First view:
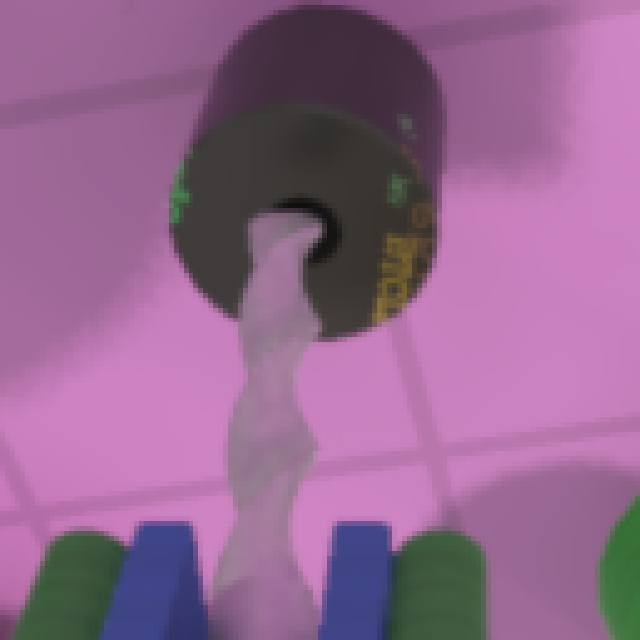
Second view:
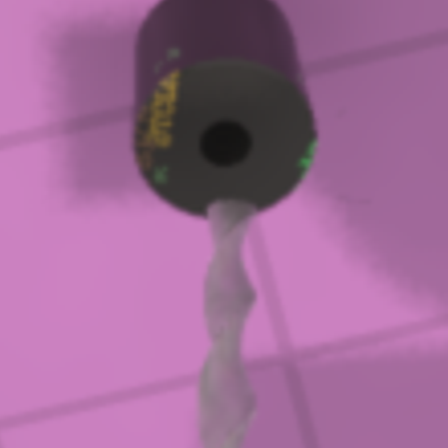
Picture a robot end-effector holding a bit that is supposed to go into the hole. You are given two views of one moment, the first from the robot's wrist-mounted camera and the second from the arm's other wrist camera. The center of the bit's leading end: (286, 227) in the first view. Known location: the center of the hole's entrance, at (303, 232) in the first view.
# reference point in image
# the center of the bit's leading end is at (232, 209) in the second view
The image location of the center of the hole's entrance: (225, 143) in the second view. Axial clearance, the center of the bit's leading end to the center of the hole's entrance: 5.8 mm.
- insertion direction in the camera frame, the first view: [0.00, -0.59, 0.81]
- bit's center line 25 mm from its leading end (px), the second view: (226, 419)
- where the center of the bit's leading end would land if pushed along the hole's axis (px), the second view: (228, 174)
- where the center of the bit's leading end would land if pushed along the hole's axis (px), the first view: (296, 185)

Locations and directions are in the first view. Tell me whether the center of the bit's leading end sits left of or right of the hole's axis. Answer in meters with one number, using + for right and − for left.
-0.0011

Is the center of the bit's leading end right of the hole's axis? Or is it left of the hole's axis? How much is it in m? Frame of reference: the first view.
left, 0.0011 m

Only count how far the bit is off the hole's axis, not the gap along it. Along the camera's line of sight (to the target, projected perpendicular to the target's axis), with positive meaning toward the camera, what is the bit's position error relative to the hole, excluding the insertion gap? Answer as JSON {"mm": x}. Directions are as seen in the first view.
{"mm": 3.3}

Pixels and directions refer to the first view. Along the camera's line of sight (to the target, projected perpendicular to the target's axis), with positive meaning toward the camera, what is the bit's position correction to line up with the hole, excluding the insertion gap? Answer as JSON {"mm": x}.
{"mm": -3.3}

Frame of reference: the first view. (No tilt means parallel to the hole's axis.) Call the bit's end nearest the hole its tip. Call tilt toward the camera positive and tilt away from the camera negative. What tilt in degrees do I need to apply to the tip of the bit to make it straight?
+1.7°

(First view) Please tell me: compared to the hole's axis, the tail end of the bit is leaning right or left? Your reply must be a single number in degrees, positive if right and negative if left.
4.8
